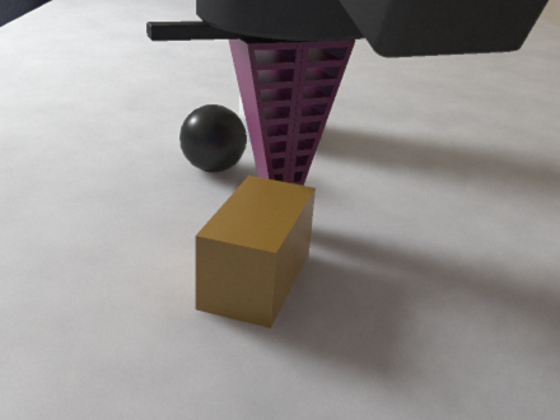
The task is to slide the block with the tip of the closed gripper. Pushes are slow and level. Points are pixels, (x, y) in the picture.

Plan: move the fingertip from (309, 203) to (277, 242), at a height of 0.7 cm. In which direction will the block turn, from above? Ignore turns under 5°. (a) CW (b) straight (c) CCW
b
